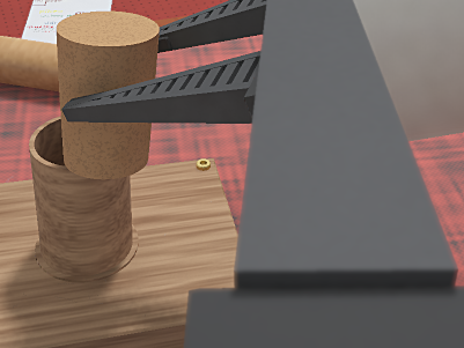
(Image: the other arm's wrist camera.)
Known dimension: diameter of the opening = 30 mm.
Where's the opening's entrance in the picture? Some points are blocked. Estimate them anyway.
(79, 139)
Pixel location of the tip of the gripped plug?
(106, 158)
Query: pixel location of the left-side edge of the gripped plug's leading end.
(63, 160)
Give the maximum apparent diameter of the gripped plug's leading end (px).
84
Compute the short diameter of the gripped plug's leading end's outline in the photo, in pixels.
40
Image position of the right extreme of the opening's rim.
(123, 135)
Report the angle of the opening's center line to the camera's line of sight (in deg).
55
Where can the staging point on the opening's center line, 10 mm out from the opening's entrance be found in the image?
(77, 115)
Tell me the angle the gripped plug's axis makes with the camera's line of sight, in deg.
61
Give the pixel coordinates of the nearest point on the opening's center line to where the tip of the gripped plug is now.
(79, 134)
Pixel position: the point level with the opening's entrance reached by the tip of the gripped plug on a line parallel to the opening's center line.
(106, 163)
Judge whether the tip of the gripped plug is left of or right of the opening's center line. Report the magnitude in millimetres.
8 mm right
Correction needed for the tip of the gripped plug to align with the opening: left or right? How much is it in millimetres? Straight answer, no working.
8 mm left
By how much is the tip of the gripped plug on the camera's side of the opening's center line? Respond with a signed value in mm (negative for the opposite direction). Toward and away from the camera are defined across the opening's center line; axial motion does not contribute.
15
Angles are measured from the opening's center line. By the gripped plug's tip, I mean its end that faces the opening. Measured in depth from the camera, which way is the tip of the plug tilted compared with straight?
Toward the camera
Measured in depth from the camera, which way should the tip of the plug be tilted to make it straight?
Away from the camera
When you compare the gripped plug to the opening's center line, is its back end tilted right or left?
right
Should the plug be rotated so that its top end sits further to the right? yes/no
no
